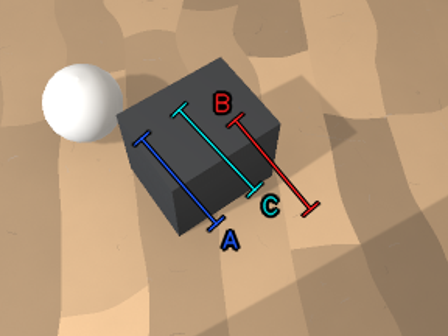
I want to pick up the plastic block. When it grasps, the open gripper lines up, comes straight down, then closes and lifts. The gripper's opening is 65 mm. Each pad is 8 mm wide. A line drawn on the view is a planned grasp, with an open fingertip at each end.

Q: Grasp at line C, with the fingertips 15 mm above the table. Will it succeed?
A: Yes.
